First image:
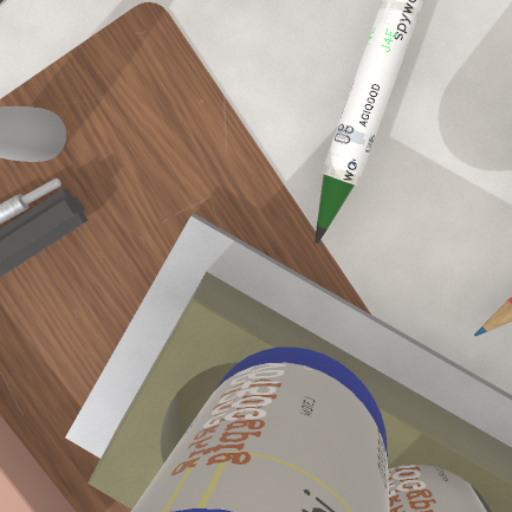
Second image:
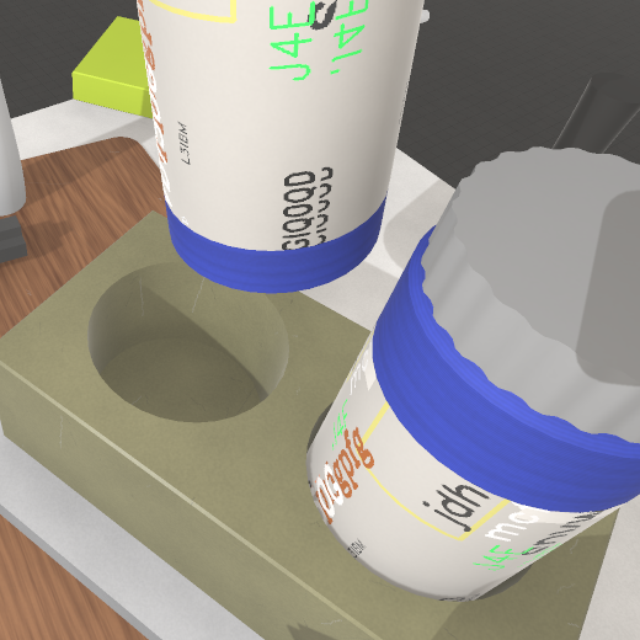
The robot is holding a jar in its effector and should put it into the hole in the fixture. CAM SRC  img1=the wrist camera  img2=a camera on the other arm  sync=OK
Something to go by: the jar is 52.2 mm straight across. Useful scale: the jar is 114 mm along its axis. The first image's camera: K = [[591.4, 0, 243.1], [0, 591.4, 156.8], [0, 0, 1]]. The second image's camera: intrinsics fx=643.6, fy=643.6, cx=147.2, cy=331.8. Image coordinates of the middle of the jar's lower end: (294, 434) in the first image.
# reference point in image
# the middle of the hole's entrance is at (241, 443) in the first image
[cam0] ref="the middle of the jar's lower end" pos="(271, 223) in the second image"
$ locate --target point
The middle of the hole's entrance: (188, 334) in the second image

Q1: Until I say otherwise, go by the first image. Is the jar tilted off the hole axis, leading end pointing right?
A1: yes
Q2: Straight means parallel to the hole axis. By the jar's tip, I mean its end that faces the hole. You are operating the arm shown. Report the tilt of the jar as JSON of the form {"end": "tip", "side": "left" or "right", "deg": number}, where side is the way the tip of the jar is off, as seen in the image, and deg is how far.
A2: {"end": "tip", "side": "right", "deg": 11}
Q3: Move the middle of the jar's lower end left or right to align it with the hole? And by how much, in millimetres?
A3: 16.8 mm left
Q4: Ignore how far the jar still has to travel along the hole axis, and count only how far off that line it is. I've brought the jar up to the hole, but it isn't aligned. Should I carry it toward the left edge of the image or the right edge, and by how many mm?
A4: The left edge, 16.8 mm
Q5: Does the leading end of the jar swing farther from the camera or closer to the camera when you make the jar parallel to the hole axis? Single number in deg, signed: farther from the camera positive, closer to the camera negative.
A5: 0
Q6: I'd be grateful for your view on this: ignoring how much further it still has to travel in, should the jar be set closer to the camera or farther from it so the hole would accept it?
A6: farther
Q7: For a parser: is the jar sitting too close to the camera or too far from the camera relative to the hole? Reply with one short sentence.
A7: It is too close to the camera.
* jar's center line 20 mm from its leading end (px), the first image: (284, 470)
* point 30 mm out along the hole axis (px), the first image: (237, 494)
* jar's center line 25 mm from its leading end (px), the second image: (273, 138)
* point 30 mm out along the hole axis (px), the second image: (201, 257)
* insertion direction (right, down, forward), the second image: [-0.05, 0.62, 0.79]
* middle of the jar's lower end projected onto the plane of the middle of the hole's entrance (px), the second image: (251, 296)
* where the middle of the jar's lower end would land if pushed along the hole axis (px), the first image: (290, 394)
